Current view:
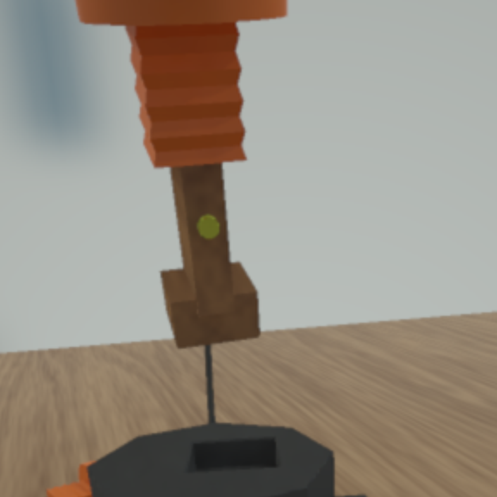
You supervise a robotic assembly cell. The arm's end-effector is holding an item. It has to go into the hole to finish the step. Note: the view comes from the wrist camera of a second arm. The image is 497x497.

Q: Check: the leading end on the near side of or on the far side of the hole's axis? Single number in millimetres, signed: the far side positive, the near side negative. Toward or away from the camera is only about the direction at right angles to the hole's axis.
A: 4.9

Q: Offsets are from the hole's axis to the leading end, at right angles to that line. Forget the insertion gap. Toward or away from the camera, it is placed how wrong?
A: Too far away from the camera

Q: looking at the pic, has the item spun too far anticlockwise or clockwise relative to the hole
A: anticlockwise

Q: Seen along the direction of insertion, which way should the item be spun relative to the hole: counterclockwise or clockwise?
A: It should be spun clockwise.

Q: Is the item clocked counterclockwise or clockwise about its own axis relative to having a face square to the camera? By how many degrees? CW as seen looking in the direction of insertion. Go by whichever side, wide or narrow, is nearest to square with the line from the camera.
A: counterclockwise, 7°

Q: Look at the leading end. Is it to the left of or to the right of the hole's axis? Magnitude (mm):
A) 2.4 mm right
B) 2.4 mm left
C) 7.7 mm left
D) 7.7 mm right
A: B

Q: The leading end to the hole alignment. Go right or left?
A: right

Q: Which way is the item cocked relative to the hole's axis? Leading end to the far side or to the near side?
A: far side

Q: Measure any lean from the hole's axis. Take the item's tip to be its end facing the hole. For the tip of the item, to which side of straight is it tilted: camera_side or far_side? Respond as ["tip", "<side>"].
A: ["tip", "far_side"]
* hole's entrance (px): (233, 453)
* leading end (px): (212, 326)
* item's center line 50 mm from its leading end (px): (180, 44)
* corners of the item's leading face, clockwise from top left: (169, 315), (241, 306), (258, 337), (179, 349)
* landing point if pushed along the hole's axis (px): (222, 447)
